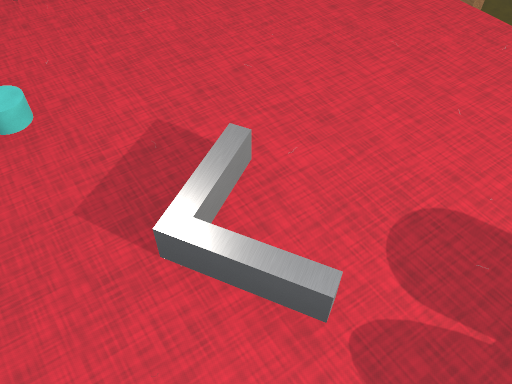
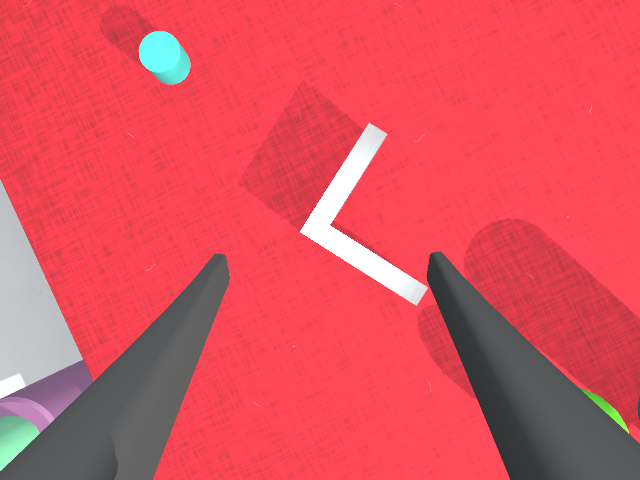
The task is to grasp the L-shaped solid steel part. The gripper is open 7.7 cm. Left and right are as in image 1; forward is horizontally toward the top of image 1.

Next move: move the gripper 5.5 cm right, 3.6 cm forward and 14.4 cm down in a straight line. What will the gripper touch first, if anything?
Nothing
